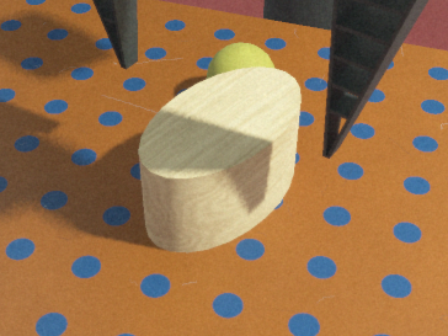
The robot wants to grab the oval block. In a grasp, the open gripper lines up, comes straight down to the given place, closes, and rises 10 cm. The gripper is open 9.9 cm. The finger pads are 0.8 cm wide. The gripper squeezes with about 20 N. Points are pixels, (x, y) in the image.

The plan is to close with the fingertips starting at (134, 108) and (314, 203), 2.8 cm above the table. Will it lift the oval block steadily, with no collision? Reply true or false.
true
